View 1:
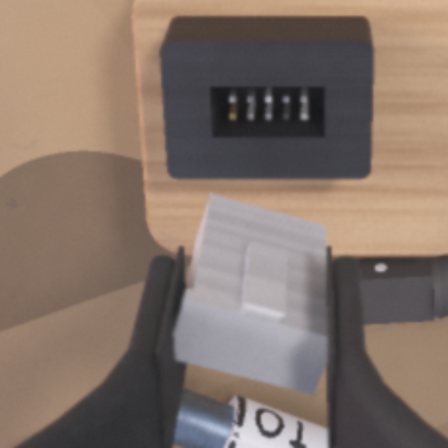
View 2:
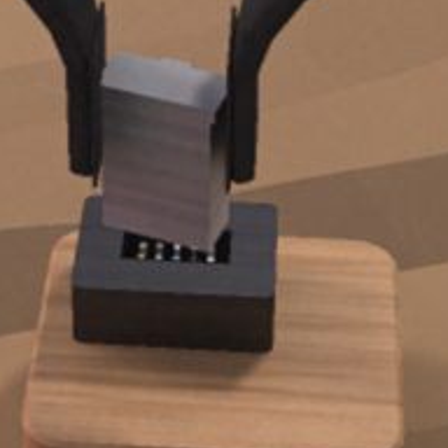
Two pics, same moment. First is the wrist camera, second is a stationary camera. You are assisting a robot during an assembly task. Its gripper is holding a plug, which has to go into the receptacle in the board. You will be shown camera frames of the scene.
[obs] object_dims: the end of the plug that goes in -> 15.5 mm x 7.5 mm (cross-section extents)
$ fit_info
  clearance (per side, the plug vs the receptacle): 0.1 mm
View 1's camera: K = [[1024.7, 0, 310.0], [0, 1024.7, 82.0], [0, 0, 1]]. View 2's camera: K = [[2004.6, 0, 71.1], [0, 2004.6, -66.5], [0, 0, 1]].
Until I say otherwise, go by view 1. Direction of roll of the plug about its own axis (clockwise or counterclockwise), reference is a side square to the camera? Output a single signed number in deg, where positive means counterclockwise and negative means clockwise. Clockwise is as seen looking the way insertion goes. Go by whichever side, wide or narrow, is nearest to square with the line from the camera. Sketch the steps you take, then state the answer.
Across its leading end, its midline runs from (203, 216) to (317, 247)
Square to the camera, that would run from (201, 227) to (319, 237)
So it's rolled about 12° clockwise
Final answer: -12
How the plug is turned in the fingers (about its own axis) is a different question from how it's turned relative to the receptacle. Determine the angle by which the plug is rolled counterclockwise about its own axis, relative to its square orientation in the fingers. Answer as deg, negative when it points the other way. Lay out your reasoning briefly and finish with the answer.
Across its leading end, its midline runs from (203, 216) to (317, 247)
Square in the fingers, that would run from (201, 232) to (320, 232)
So it's rolled about 18° clockwise
Final answer: -18
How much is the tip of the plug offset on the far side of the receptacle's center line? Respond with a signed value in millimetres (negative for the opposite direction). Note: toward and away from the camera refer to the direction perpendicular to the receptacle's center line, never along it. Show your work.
View 1: leading end at (260, 232), receptacle at (268, 112)
View 2: leading end at (165, 223), receptacle at (176, 244)
Let g be the gap along the axis, d the offset away from view 1's camera, and s the offset to the right in view 1
s ≈ 0.4 mm
In view 1 it looks 15.6 mm out along the axis: 0.42 g + 0.91 d = 15.6
In view 2 it looks 2.8 mm out along the axis: 0.77 g - 0.63 d - 0.1 s = 2.8
Solving: g = 12.9 mm, d = 11.2 mm
Final answer: 11.2
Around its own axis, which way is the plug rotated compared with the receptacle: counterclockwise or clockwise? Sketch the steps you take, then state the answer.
Across its leading end, its midline runs from (203, 216) to (317, 247)
Matched to the receptacle, that would run from (201, 232) to (320, 232)
So it's rolled about 18° clockwise
Final answer: Clockwise
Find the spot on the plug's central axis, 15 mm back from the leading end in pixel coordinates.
(254, 300)
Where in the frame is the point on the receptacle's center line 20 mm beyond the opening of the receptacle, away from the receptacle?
(261, 183)
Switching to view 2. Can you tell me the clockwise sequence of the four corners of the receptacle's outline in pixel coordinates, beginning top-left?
(124, 224), (232, 229), (229, 264), (120, 258)
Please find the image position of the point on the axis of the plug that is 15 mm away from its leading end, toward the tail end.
(165, 135)
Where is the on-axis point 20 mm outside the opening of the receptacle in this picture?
(176, 132)
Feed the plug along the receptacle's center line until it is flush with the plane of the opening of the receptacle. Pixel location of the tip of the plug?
(166, 295)
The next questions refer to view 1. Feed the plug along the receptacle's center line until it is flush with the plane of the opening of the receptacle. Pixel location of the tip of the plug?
(264, 184)
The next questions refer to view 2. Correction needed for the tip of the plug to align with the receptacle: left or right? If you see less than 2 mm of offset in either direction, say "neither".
neither
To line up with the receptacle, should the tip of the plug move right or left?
Right
